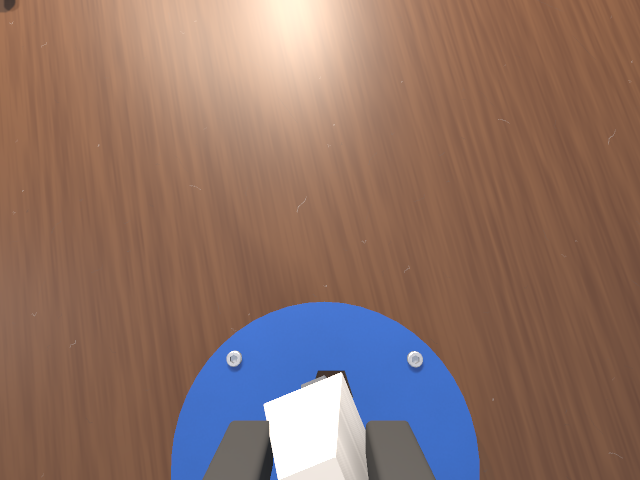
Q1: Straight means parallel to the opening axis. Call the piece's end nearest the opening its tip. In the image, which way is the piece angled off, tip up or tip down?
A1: Tip up
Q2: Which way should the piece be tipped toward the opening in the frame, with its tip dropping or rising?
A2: dropping
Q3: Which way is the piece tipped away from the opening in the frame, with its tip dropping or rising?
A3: rising
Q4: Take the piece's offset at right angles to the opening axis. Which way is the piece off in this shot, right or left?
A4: It's off to the left.
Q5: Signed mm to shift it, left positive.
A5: -4.7 mm
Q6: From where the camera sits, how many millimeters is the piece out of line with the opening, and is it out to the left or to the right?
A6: 4.7 mm, to the left
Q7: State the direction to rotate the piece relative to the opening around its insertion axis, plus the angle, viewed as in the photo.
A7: clockwise, 22.2°
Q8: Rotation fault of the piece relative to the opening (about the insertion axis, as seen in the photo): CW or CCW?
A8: CCW
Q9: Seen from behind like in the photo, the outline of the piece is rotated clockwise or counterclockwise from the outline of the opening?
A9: counterclockwise
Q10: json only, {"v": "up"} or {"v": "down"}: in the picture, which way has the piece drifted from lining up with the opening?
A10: {"v": "up"}
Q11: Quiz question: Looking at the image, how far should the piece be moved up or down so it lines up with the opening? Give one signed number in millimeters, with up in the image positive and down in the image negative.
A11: -1.0 mm
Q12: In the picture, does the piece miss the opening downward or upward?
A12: It misses upward in the picture.
